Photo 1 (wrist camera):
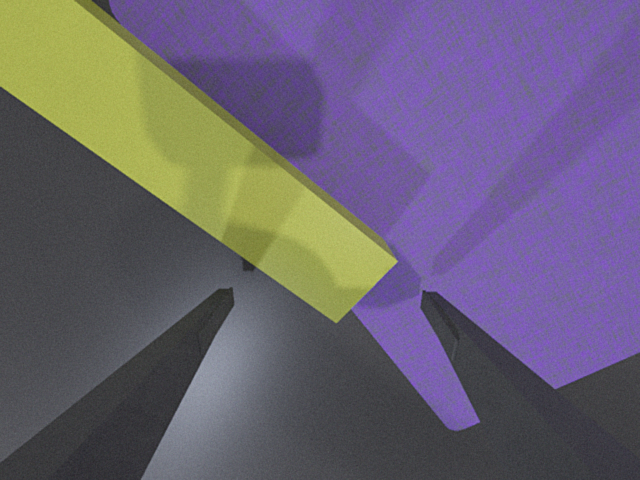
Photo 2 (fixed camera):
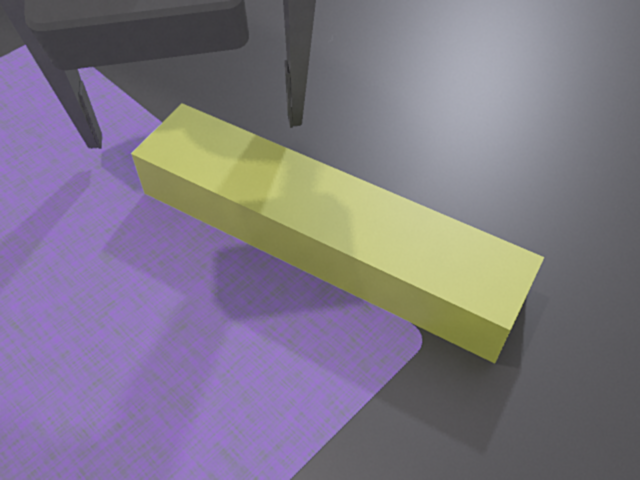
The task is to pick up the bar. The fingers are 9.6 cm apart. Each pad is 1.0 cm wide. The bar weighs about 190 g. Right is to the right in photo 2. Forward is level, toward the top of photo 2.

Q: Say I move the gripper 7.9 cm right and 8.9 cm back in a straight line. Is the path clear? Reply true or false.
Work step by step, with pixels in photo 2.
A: Path of the gripper's tip: [196, 131] to [353, 275]
Height above the table: 1.2 cm to 1.2 cm
After 3.6 cm, a finger hits the bar at [131, 153].
Answer: false
